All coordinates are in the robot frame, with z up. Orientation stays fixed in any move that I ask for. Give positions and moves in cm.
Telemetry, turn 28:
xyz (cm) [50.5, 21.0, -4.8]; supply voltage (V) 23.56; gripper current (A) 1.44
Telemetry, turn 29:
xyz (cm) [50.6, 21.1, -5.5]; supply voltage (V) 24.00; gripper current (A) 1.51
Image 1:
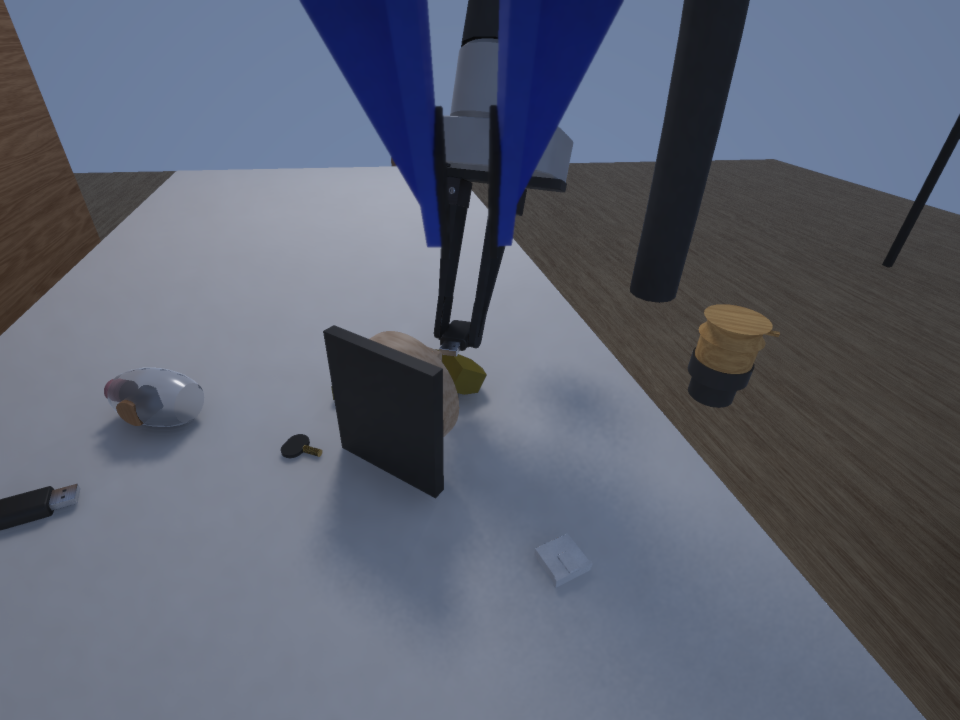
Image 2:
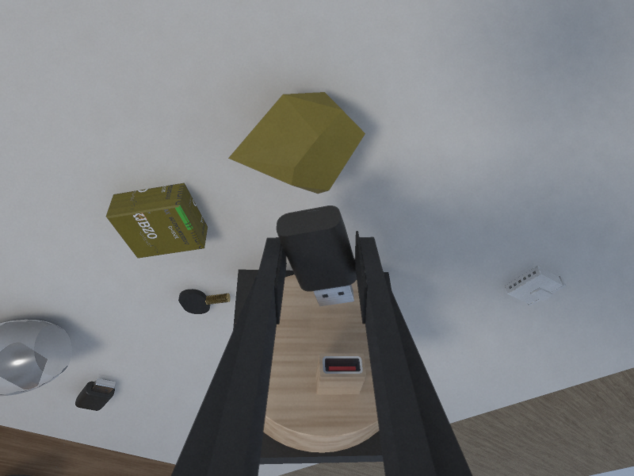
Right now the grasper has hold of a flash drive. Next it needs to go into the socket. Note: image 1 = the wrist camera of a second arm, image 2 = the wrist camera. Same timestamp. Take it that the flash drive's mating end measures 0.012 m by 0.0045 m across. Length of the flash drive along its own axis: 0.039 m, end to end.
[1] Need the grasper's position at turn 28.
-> [50.5, 21.0, -4.8]
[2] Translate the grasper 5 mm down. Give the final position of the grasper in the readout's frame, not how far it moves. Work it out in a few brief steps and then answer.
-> Now at [50.6, 21.1, -5.5]
Move by [0.0, 0.0, -0.5]
x: 50.6 + 0.0 = 50.6
y: 21.1 + 0.0 = 21.1
z: -5.5 - 0.5 = -6.0
Answer: [50.6, 21.1, -6.0]
